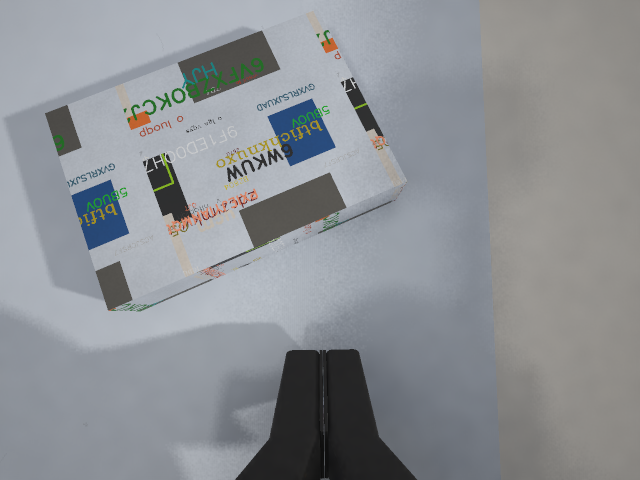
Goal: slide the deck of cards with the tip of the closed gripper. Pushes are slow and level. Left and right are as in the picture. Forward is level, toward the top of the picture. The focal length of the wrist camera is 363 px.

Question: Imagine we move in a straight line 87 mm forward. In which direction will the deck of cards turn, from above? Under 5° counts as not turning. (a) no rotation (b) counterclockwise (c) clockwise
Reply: b
